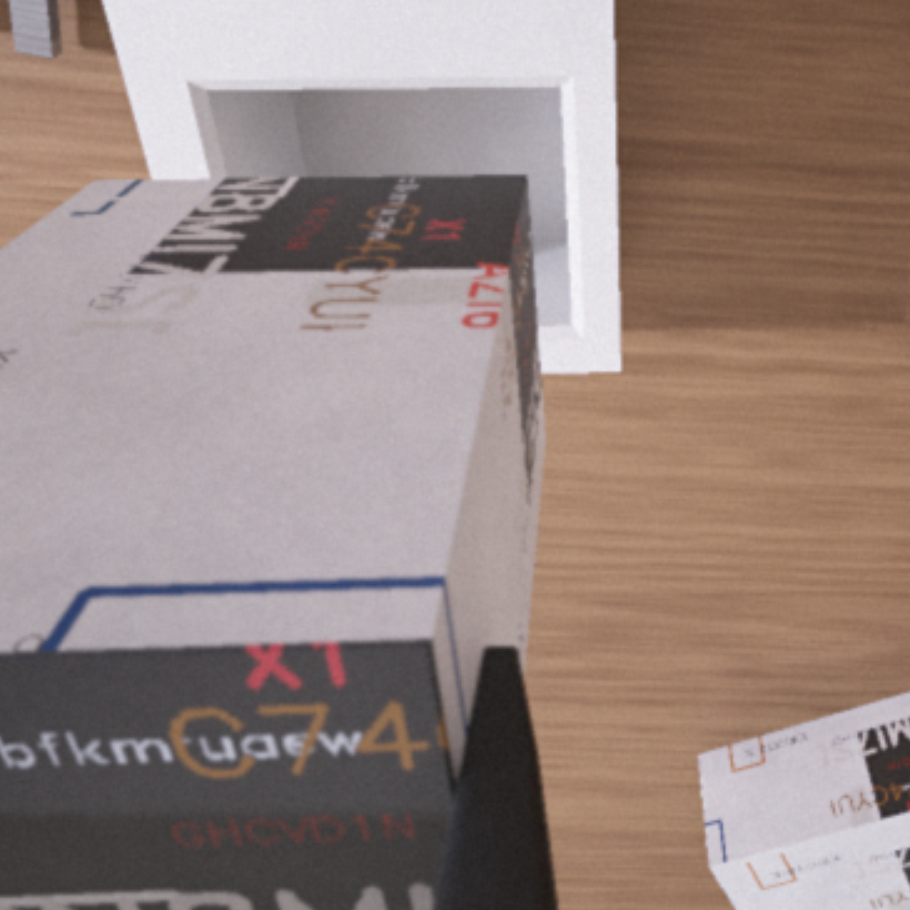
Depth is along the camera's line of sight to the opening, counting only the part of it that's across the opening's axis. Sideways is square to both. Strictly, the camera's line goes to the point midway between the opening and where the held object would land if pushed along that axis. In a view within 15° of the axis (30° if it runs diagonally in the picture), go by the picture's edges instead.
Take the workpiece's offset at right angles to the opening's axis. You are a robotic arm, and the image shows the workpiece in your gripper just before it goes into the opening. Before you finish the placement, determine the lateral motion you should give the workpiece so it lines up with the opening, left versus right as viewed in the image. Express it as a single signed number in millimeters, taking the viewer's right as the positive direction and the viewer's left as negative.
+1.4 mm
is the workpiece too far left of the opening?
yes
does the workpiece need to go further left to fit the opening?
no
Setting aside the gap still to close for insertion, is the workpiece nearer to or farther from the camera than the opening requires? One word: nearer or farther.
nearer
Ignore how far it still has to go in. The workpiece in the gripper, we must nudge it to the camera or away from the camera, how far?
Away from the camera, 1.7 mm.
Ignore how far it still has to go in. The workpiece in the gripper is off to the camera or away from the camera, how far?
To the camera, 1.7 mm.
